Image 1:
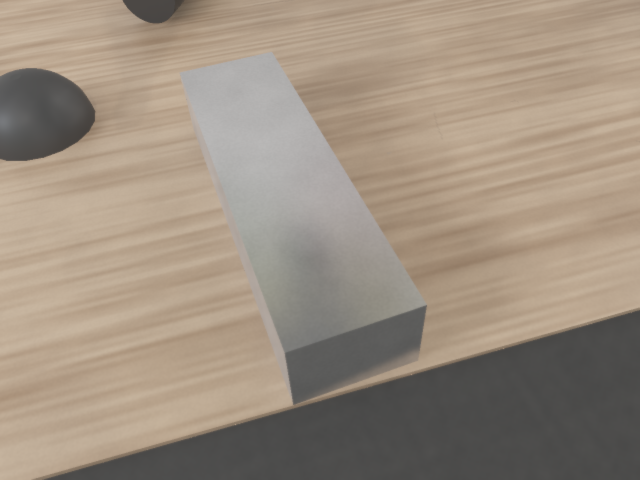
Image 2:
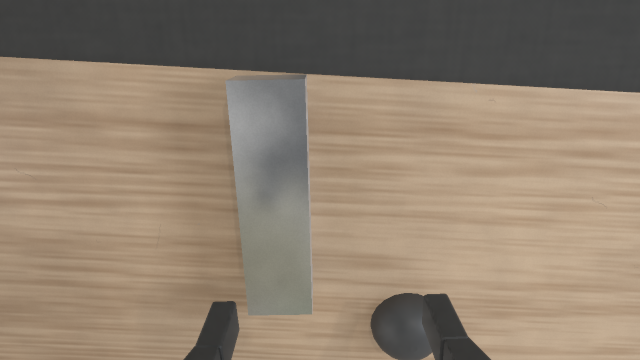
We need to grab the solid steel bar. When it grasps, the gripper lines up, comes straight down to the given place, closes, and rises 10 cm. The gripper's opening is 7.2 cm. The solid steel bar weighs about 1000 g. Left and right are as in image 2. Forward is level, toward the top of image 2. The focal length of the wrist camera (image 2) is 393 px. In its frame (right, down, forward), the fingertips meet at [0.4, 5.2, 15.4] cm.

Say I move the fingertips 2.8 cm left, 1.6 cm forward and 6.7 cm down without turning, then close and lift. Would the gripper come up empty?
No.

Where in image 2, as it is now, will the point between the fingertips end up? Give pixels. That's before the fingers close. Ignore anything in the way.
[274, 205]

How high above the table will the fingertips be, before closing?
2.1 cm
